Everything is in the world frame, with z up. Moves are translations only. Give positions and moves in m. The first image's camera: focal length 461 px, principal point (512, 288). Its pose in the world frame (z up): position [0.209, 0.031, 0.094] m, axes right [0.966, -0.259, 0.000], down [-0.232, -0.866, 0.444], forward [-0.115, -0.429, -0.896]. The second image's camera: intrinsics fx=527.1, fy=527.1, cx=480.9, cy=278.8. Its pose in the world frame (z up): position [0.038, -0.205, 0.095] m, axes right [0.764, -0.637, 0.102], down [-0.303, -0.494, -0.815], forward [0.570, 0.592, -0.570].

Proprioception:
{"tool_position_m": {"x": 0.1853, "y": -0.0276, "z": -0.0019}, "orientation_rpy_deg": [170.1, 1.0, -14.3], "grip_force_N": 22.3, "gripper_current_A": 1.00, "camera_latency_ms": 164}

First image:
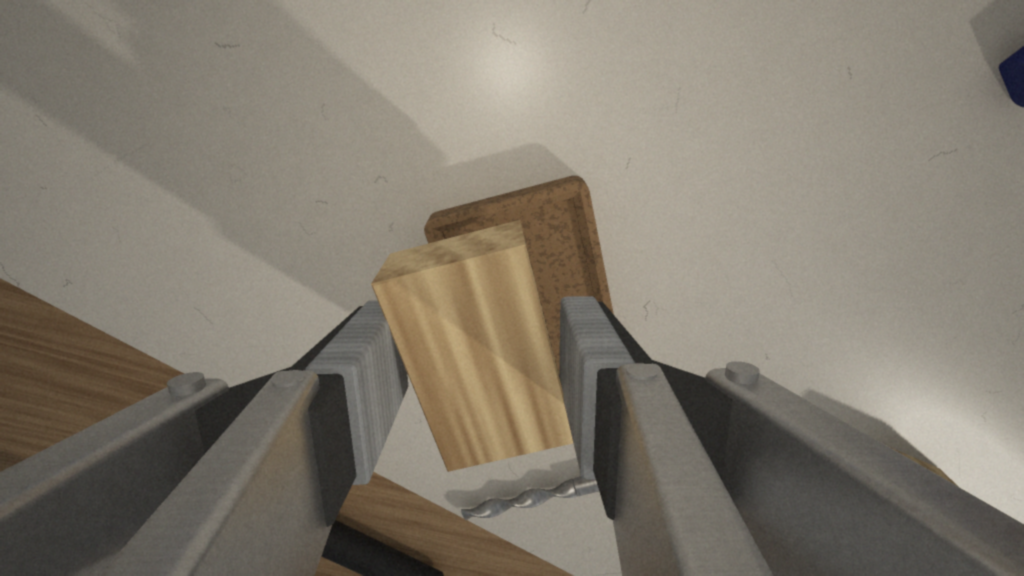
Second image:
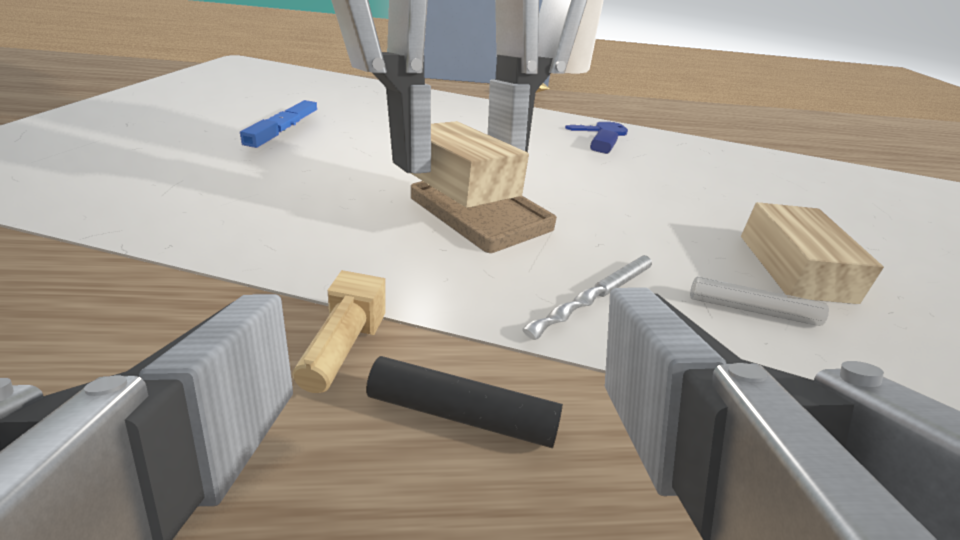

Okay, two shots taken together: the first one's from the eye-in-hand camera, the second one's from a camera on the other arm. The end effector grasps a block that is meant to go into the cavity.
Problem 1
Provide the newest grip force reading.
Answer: 22.3 N
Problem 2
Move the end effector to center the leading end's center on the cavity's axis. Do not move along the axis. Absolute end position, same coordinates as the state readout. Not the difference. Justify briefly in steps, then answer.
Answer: Now at {"x": 0.1853, "y": -0.0276, "z": -0.0019}
Move by {"x": 0.0128, "y": -0.0032, "z": 0.0000}
x: 0.1853 + 0.0128 = 0.1981
y: -0.0276 - 0.0032 = -0.0308
z: -0.0019 + 0.0000 = -0.0019
Answer: {"x": 0.1981, "y": -0.0308, "z": -0.0019}
